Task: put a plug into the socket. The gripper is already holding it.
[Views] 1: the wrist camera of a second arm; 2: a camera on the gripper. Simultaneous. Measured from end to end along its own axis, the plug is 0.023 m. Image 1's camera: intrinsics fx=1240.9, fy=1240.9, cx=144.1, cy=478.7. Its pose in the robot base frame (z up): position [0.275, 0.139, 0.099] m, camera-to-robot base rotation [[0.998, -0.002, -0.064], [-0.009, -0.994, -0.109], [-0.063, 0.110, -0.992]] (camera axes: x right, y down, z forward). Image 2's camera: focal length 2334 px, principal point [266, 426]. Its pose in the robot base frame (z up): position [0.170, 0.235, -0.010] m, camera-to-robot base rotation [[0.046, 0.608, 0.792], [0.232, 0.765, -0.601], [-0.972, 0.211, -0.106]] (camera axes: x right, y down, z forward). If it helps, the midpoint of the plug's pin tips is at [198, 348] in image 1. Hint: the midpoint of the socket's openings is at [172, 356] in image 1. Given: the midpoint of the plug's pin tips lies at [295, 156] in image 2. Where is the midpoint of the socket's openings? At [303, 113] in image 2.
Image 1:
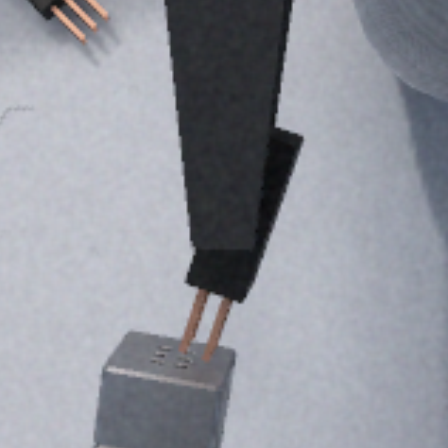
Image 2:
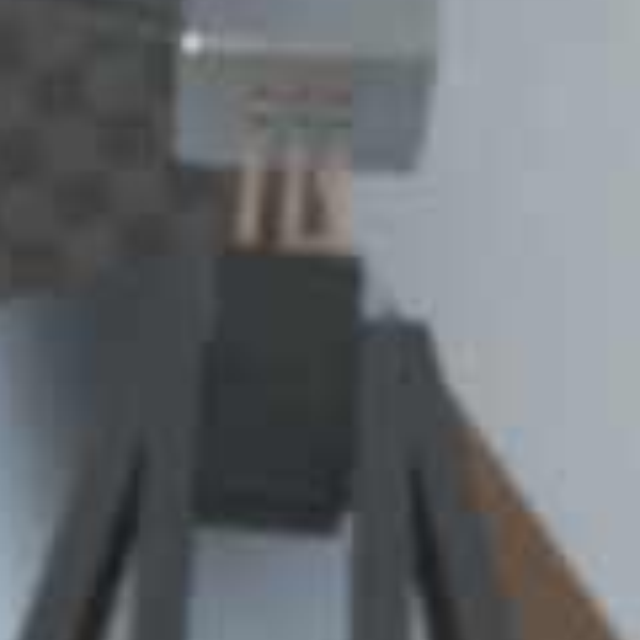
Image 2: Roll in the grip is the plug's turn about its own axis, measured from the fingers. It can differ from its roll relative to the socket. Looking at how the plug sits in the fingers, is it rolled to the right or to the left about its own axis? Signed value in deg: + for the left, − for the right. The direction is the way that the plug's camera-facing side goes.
-3
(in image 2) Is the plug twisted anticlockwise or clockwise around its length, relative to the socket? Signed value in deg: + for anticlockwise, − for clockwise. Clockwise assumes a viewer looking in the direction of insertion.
-2
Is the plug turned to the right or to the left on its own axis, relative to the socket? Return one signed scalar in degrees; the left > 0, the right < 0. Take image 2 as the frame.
-2
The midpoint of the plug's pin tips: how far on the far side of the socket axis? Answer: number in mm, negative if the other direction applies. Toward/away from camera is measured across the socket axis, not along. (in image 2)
2
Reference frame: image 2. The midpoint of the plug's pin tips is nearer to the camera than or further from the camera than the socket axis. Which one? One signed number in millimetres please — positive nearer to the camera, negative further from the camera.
-2
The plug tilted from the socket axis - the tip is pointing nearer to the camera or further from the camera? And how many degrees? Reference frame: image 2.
9 degrees nearer
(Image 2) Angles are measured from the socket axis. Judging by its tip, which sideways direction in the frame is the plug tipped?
Right
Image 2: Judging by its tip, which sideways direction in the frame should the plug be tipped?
Left
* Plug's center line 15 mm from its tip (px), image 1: [244, 210]
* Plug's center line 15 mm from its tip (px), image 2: [278, 390]
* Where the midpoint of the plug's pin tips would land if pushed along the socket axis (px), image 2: [296, 137]
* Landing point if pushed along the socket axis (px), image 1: [195, 361]
